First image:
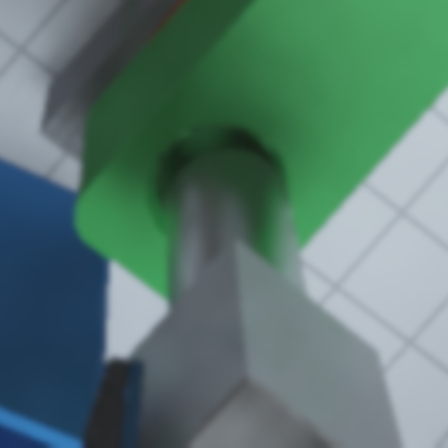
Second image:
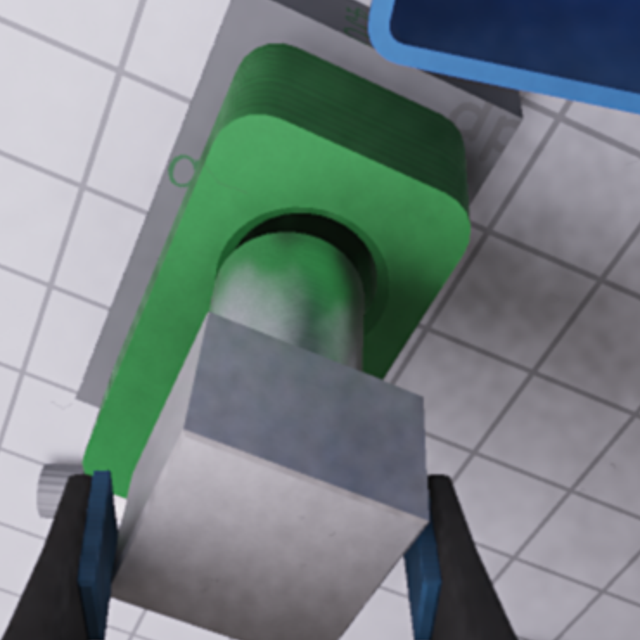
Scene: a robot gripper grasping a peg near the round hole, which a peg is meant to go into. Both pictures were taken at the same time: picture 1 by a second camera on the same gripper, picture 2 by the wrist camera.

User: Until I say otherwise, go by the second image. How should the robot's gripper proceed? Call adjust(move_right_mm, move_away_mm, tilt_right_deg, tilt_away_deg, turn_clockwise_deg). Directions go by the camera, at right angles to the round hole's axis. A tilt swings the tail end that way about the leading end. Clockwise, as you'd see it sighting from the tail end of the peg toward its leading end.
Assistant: adjust(1.8, -0.3, -1, 0, 0)
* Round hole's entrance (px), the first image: (217, 190)
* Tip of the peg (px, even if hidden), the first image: (227, 200)
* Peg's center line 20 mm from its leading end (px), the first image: (235, 281)
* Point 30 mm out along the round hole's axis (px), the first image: (231, 316)
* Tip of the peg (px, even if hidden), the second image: (289, 293)
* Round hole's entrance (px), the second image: (301, 286)
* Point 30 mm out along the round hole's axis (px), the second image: (285, 398)
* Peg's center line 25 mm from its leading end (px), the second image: (278, 386)
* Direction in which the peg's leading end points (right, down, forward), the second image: [0.09, -0.66, 0.75]
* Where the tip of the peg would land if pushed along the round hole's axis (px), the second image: (290, 285)
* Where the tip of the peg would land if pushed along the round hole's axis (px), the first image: (226, 192)
